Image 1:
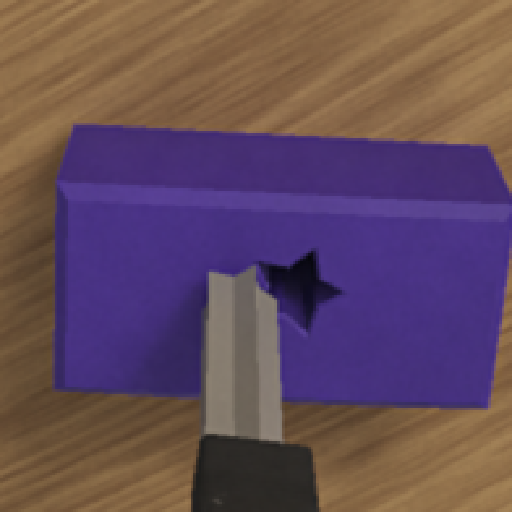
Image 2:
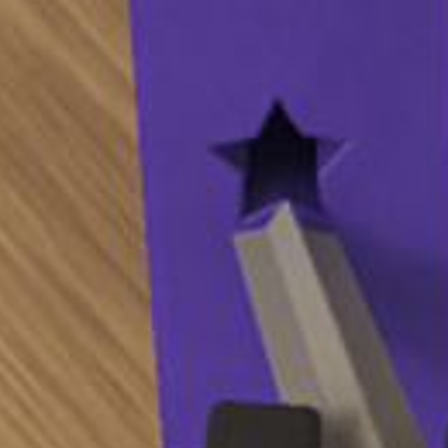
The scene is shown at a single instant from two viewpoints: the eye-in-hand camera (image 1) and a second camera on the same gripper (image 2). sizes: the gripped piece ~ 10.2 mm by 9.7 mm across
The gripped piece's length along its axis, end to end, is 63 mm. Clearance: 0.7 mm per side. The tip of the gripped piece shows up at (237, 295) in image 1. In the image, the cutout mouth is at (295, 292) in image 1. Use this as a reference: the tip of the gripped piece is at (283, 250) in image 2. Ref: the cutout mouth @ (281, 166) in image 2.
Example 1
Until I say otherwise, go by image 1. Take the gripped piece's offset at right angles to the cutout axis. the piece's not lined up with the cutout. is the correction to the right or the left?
to the right
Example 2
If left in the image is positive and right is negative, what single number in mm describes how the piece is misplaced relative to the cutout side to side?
+8 mm
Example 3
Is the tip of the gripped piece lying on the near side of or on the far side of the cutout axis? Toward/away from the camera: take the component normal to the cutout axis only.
Near side
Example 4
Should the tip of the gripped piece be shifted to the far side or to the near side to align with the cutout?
Far side
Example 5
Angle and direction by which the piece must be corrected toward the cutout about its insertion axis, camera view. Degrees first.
5° counterclockwise
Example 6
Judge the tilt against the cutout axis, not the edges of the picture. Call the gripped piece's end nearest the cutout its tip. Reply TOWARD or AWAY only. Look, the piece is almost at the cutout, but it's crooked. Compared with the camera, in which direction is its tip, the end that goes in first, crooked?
TOWARD
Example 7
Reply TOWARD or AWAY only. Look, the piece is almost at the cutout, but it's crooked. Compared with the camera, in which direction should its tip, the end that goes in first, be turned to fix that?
AWAY
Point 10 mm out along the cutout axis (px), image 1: (298, 324)
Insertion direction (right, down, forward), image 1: [-0.03, -0.31, 0.95]
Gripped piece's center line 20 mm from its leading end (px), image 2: (312, 332)
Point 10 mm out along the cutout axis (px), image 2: (280, 202)
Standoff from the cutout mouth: 0.2 cm
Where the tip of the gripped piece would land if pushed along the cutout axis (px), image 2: (283, 243)
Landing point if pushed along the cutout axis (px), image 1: (237, 288)
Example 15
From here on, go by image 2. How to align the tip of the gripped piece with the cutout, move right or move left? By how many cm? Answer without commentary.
0.0 cm
